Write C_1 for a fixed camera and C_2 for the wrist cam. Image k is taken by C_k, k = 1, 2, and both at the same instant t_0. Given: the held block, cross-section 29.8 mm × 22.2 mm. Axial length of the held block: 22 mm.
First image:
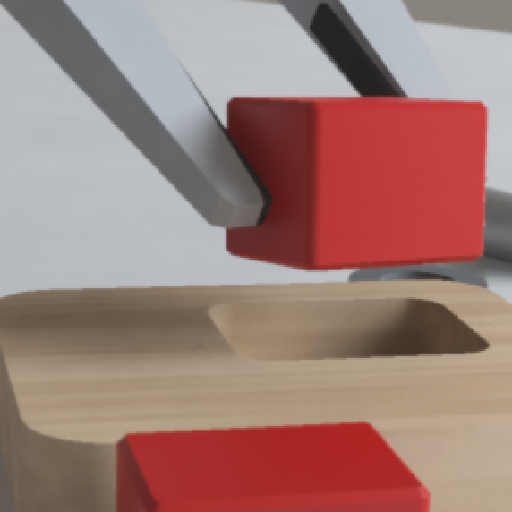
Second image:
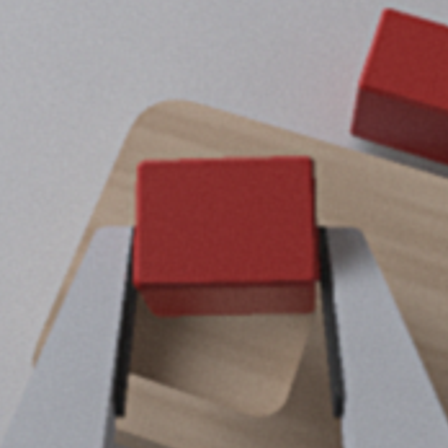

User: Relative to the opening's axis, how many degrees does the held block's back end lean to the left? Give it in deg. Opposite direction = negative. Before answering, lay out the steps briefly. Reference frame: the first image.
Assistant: Leading end at (353, 258)
20 mm back along its center line: (357, 112)
If it were straight, that would be at (360, 114)
The difference has a component of 4.0 px to the left
At about 7.34 px/mm, that's 4.0 / 7.34 = 0.5 mm
Its back end leans asin(0.5 / 20) = 1° that way, so its leading end points to the right
Final answer: +1
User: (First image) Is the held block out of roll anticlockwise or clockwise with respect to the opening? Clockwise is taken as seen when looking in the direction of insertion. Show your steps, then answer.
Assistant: Across its leading end, its midline runs from (269, 263) to (432, 253)
Matched to the opening, that would run from (256, 259) to (448, 256)
So it's rolled about 19° anticlockwise
Final answer: Anticlockwise
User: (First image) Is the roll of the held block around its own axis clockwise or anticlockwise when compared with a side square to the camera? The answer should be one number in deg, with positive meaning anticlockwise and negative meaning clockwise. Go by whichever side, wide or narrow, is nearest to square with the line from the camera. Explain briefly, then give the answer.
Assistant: Across its leading end, its midline runs from (269, 263) to (432, 253)
Square to the camera, that would run from (253, 255) to (453, 260)
So it's rolled about 36° anticlockwise
Final answer: +36
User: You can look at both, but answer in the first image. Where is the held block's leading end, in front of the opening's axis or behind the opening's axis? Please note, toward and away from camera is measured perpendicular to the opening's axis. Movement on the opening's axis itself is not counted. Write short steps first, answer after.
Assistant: The first image: leading end at (353, 258), opening at (345, 327)
The second image: leading end at (233, 256), opening at (209, 319)
Let g be the gap along the axis, d the offset away from the first image's camera, and s the offset to the right in the first image
s ≈ 0.7 mm
In the first image it looks 9.7 mm out along the axis: 0.96 g + 0.28 d = 9.7
In the second image it looks 11.0 mm out along the axis: 0.33 g - 0.71 d + 0.62 s = 11.0
Solving: g = 12.7 mm, d = -9.0 mm
Final answer: In front
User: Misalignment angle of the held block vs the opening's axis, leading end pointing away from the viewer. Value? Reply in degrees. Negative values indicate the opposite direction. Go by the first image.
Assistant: -7
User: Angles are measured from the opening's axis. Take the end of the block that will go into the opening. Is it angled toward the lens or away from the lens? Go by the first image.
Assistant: Toward the lens
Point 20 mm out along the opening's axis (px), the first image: (351, 192)
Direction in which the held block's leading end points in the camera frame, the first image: [-0.02, 0.98, 0.20]
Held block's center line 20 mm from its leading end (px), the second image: (225, 223)
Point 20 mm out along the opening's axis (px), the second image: (205, 282)
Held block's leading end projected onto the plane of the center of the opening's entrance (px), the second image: (233, 281)
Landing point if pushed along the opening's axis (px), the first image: (349, 345)
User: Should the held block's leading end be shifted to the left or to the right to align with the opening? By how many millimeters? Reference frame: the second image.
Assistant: Left, 5.1 mm
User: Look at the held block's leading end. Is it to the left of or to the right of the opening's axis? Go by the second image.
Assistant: Right
